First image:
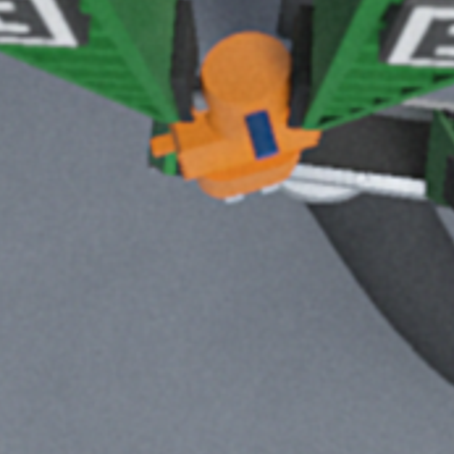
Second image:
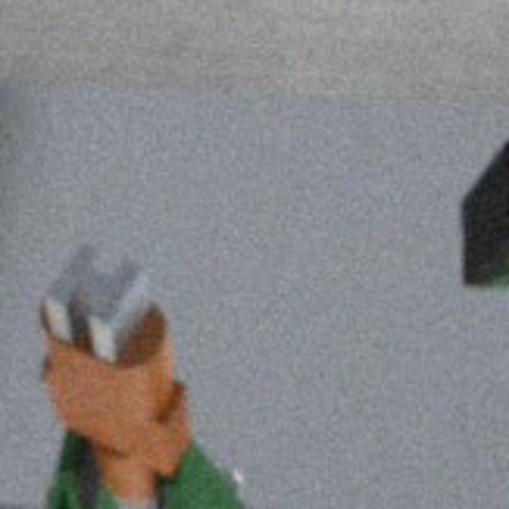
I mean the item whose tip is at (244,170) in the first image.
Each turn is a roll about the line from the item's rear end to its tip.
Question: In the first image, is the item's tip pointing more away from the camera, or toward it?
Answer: away
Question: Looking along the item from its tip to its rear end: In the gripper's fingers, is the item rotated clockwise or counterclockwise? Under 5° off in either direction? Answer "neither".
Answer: clockwise
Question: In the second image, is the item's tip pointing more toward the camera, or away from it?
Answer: toward
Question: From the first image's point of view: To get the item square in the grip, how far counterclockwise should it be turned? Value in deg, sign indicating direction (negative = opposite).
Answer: -19
